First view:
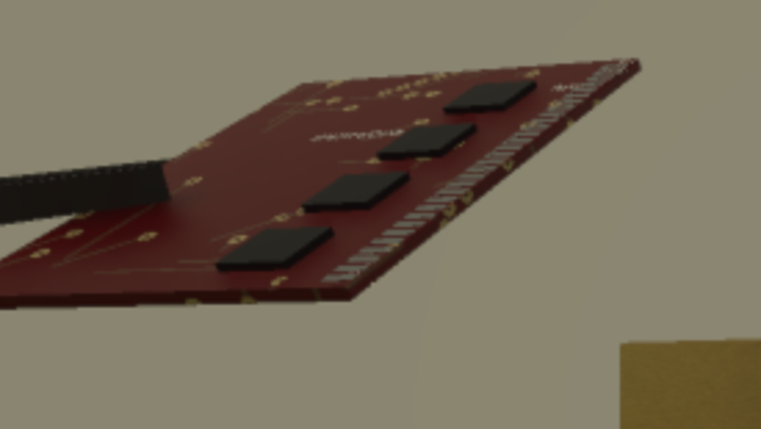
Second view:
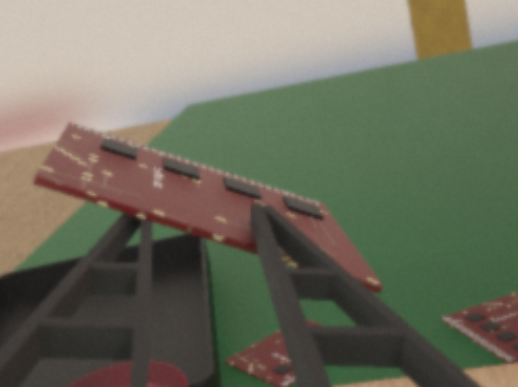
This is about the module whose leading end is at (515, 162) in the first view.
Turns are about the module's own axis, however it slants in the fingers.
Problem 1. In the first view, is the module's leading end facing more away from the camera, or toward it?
toward

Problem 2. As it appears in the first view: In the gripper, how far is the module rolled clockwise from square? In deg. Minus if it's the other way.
-16.6

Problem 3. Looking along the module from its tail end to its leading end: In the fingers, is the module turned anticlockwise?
no
